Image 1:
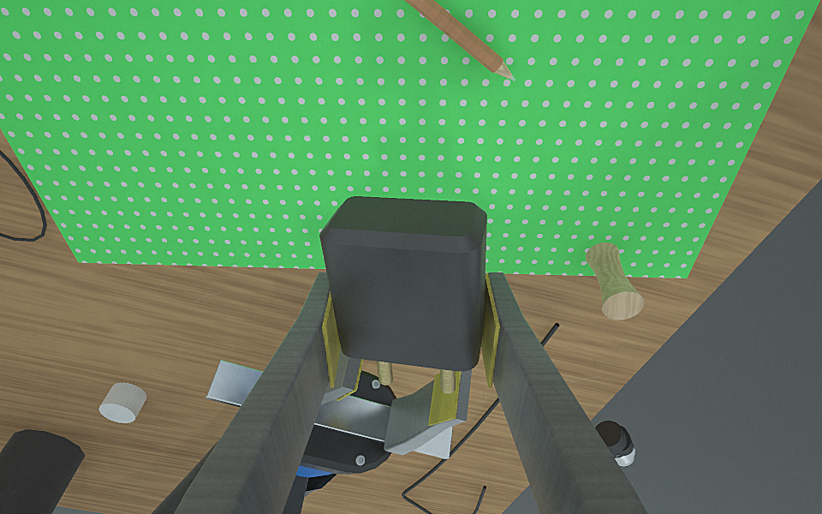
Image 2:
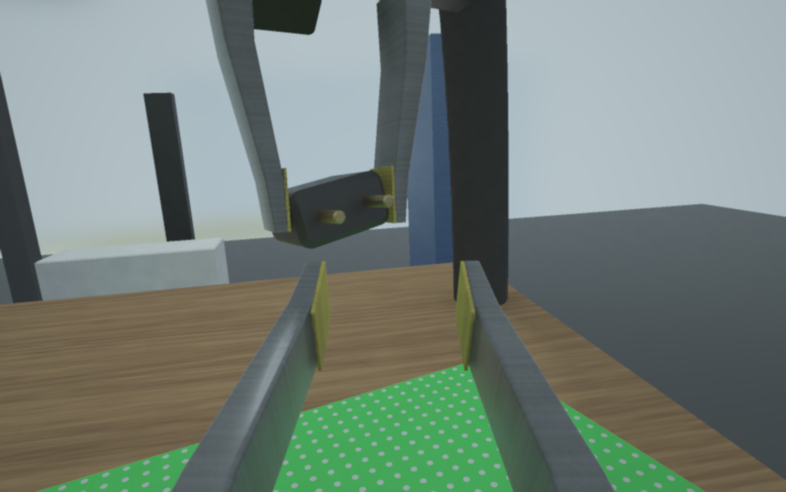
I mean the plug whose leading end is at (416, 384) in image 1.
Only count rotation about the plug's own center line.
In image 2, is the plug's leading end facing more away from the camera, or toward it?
toward
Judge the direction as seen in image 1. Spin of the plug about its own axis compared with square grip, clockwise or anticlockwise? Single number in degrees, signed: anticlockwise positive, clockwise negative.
-13
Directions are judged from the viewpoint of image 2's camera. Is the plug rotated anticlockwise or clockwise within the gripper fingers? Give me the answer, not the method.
anticlockwise
